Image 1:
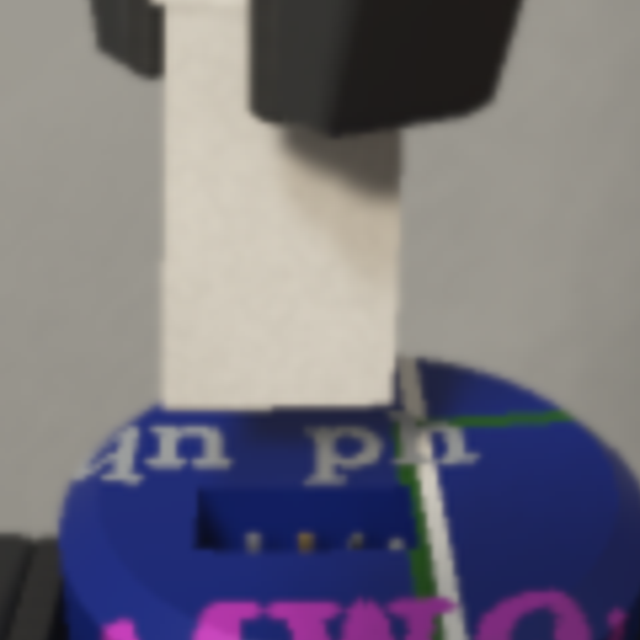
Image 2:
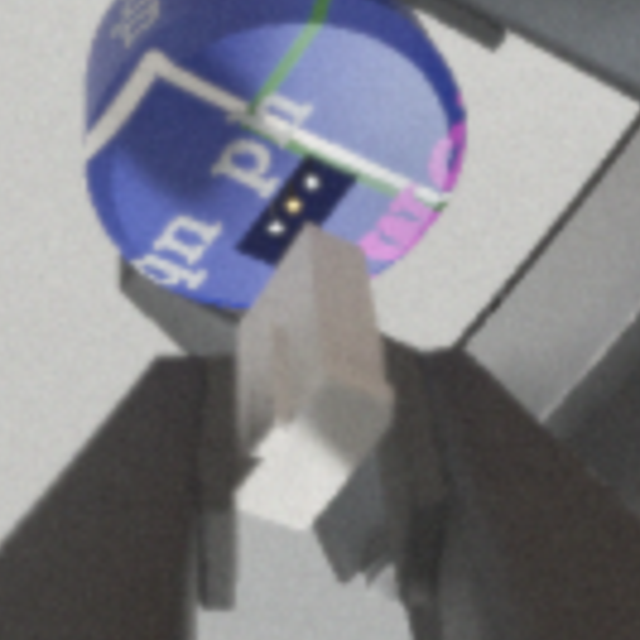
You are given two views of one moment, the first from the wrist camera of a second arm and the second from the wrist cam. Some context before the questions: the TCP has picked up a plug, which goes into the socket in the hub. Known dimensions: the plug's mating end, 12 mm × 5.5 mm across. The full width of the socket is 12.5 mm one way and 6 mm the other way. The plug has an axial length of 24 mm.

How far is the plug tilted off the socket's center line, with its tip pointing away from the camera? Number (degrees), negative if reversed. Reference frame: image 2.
7.4

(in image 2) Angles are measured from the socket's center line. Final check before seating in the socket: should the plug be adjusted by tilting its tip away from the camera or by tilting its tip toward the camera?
It should be adjusted by tilting its tip 7.4° toward the camera.

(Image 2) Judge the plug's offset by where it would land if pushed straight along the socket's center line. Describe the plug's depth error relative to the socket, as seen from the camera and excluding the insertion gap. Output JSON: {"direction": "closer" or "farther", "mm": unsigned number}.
{"direction": "farther", "mm": 1}

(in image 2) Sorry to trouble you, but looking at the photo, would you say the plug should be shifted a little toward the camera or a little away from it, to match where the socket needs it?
toward

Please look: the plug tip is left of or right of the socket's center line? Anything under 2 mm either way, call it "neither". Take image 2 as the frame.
neither

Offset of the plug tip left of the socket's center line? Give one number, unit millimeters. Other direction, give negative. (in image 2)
1

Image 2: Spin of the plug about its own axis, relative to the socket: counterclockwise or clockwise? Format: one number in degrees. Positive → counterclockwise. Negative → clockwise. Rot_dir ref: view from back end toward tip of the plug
4.5

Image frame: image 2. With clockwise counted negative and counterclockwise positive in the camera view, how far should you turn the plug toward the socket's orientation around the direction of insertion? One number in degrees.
-4.5°

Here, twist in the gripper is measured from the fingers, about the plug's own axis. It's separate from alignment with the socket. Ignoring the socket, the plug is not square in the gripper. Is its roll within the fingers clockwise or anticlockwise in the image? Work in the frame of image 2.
Clockwise

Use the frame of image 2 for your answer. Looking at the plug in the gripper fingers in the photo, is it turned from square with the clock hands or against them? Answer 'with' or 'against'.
with

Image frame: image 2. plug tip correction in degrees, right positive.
-5.3

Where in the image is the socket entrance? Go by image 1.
[305, 518]

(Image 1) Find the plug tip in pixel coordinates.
[274, 390]

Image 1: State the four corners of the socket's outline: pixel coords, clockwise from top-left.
[198, 488], [410, 486], [419, 547], [193, 550]

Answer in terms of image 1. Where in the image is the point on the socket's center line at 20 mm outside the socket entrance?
[308, 220]

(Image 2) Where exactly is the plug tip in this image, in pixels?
[300, 285]

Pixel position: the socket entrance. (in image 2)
[296, 214]

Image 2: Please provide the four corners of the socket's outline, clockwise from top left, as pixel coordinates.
[307, 152], [360, 176], [285, 272], [231, 249]

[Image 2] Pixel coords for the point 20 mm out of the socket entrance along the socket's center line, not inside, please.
[336, 348]

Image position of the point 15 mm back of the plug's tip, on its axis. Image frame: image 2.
[308, 384]

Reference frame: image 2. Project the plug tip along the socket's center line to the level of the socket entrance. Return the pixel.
[284, 227]

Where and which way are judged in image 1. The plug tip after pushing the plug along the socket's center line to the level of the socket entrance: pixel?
[274, 518]

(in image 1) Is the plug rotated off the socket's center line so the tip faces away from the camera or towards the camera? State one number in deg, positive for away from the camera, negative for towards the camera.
-9.0

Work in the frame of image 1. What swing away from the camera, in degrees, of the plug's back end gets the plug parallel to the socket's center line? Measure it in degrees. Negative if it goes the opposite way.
-9.0
